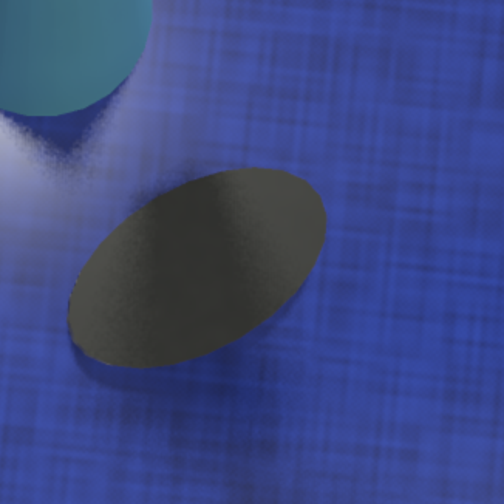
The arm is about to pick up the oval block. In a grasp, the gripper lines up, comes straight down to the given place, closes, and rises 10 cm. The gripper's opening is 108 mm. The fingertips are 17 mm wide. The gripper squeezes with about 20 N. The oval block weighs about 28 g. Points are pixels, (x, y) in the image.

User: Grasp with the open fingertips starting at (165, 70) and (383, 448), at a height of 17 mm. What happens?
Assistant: The fingers miss it, and close on air.
